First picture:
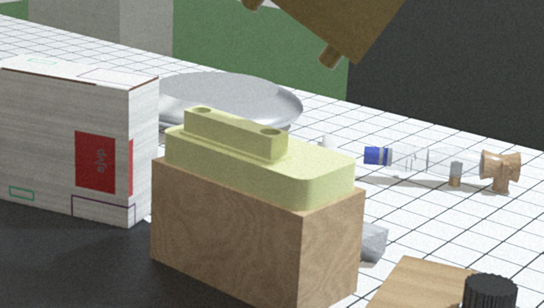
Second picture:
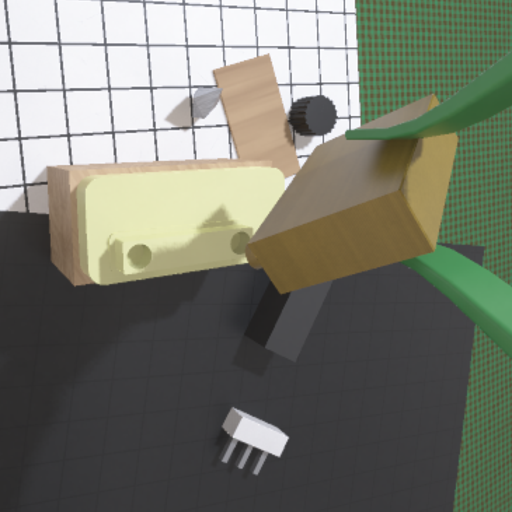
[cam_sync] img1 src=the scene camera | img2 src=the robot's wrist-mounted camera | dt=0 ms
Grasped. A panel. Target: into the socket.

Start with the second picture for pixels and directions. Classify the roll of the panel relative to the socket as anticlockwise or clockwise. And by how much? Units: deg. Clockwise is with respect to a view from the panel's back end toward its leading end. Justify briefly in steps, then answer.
Across its leading end, its midline runs from (271, 208) to (284, 229)
Matched to the socket, that would run from (274, 206) to (281, 231)
So it's rolled about 30° anticlockwise
Answer: 30 degrees anticlockwise
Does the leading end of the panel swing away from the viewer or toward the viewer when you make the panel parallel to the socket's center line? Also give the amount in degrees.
16 degrees away
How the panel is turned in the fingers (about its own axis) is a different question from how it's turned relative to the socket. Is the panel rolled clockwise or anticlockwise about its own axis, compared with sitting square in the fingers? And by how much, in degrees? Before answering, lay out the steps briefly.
Across its leading end, its midline runs from (271, 208) to (284, 229)
Square in the fingers, that would run from (273, 206) to (281, 231)
So it's rolled about 25° anticlockwise
Answer: 25 degrees anticlockwise
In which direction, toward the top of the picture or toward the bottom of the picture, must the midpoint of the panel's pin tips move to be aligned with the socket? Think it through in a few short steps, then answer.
Leading end at (277, 218), socket at (192, 249)
Gap along the axis ≈ 39.7 mm
Pushed straight in, it lands at (224, 207)
Its miss has a component of 49.9 px toward the top of the picture
Scale that way ≈ 2.54 px/mm
Offset = 49.9 / 2.54 = 19.6 mm
Answer: down
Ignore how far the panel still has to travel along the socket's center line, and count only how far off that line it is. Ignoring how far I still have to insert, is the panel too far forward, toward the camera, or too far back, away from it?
It's too far back.
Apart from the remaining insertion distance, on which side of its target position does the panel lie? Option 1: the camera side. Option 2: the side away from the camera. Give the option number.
2
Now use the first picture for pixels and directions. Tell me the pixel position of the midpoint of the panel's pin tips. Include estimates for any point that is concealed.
(286, 35)
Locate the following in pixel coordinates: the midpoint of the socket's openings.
(234, 120)
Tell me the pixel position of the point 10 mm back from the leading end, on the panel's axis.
(299, 17)
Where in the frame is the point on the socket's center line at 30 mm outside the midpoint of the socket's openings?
(237, 56)
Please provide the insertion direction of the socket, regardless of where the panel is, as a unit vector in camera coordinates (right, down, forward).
[-0.05, 0.94, 0.33]
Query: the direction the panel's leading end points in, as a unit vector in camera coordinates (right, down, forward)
[-0.58, 0.78, 0.25]
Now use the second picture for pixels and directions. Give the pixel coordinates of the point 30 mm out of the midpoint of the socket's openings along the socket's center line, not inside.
(227, 264)
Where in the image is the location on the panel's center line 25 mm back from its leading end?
(340, 195)
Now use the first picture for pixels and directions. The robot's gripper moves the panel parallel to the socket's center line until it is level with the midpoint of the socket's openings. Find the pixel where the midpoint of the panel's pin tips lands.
(280, 121)
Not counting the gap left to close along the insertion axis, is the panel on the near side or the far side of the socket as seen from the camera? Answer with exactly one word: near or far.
far
